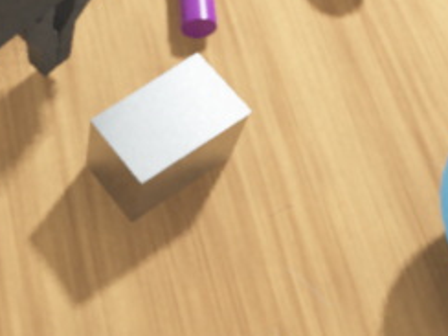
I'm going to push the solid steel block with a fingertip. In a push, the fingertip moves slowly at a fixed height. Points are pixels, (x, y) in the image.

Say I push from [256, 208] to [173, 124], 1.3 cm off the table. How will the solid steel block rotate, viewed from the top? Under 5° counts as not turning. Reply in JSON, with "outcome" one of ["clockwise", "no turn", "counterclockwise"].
{"outcome": "counterclockwise"}
